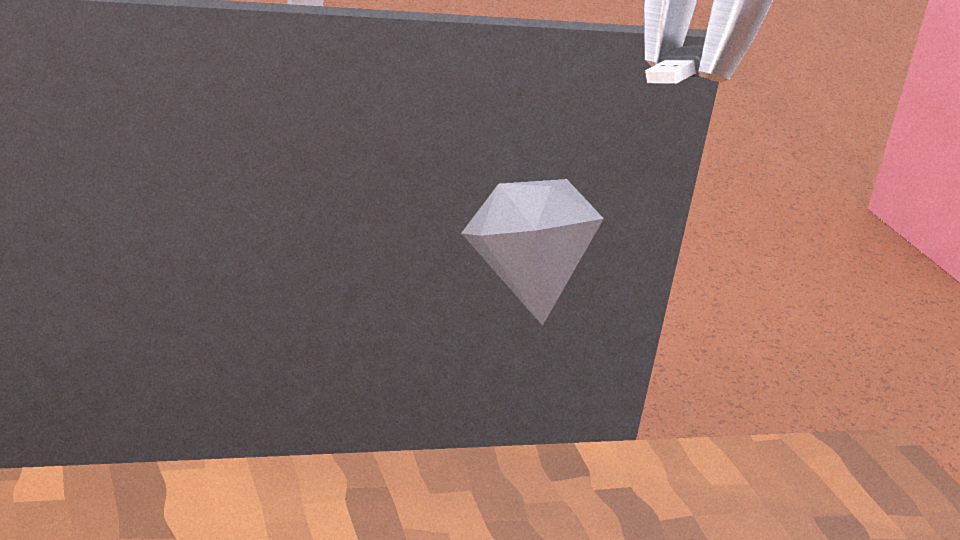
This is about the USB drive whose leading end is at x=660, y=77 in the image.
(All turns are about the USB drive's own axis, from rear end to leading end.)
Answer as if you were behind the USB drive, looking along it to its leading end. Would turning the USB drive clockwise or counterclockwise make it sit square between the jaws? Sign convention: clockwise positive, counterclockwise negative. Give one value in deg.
-8
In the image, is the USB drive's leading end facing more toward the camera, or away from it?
toward
